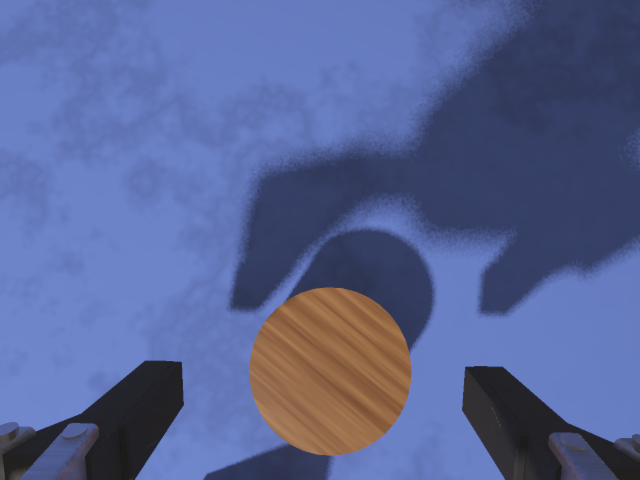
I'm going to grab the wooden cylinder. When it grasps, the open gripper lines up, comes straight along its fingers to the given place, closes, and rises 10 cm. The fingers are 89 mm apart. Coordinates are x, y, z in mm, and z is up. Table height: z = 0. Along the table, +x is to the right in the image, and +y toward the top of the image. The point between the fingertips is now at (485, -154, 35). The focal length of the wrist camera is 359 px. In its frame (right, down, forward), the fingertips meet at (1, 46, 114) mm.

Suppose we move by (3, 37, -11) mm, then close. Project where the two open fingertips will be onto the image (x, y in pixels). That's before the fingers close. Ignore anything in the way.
(207, 269) and (453, 272)

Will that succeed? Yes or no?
No

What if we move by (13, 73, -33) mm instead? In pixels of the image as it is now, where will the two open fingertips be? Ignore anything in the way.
(250, 189) and (455, 191)
